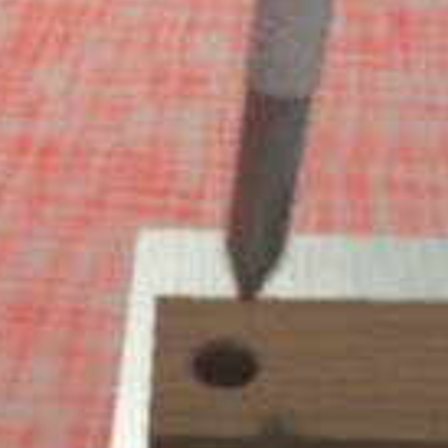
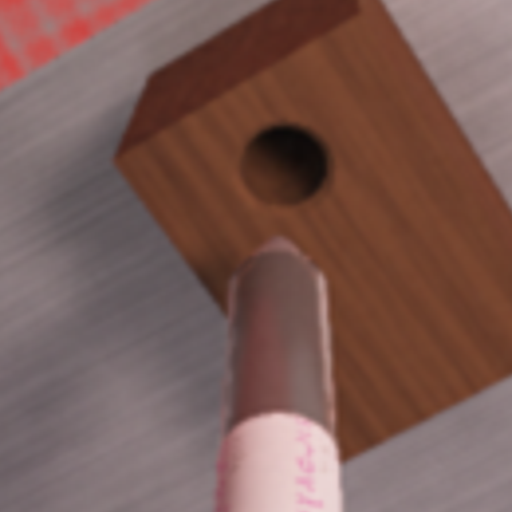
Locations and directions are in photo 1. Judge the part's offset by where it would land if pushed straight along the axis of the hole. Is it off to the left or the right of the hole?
right
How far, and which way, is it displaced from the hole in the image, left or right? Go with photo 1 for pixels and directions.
4.0 mm right
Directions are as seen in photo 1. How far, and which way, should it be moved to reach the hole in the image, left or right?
4.0 mm left
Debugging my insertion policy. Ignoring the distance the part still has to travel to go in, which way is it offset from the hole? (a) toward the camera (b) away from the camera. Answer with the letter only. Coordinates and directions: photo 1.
a
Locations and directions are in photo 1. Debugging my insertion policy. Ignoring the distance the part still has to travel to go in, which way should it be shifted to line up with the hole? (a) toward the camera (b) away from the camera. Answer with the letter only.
b
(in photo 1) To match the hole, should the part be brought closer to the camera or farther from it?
Farther
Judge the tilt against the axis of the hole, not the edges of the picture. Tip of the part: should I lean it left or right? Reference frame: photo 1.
Right.
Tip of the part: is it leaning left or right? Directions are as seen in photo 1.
Left.
